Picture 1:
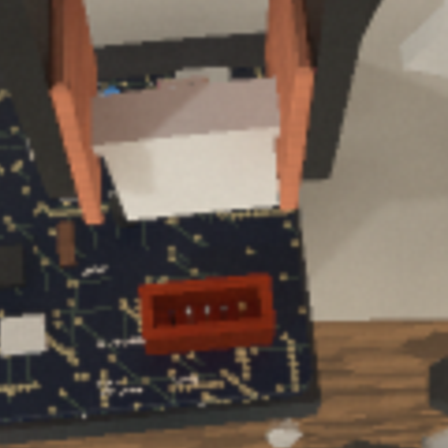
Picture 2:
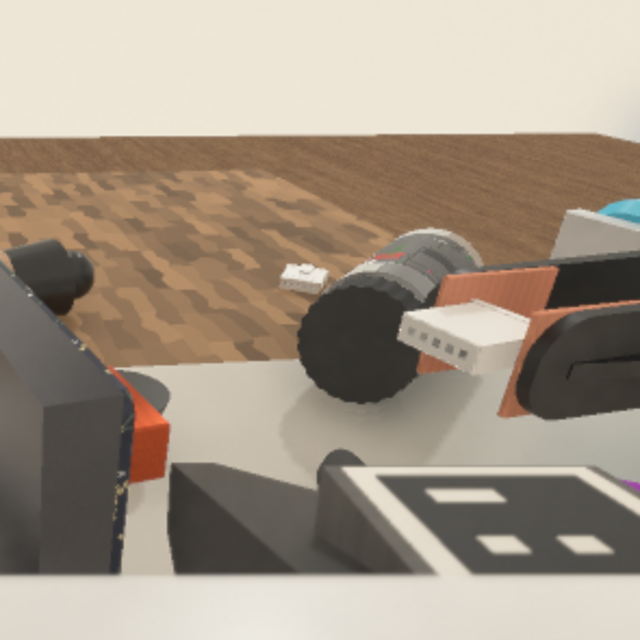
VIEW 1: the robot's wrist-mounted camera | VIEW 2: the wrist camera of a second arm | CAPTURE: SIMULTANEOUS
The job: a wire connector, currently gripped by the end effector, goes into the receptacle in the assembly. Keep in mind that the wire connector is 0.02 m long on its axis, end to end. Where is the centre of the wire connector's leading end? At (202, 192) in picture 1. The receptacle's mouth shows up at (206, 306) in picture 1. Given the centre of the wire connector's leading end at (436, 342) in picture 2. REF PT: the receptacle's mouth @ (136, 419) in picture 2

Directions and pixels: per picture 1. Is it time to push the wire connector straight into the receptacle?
No. Tilt the wire connector's rear end 4° to the right, pivoting on its leading end. Move the wire connector 6 mm away from the viewer. Then push it straight in.
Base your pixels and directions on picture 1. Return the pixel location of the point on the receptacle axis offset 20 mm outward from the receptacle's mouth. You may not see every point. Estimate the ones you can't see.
(204, 264)
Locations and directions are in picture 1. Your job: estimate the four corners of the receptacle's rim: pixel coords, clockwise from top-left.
(151, 295), (259, 285), (262, 318), (153, 327)
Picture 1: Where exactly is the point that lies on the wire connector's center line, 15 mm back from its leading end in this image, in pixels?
(189, 134)
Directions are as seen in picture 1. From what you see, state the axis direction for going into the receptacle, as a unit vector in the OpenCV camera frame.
[-0.01, 0.18, 0.98]
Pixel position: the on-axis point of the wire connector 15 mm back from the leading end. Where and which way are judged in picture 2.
(494, 333)
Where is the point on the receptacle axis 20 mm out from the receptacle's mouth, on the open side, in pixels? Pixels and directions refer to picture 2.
(242, 402)
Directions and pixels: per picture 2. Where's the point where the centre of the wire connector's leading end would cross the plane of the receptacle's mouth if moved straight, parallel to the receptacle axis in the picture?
(138, 384)
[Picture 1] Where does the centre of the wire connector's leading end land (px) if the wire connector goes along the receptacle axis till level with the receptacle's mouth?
(208, 341)
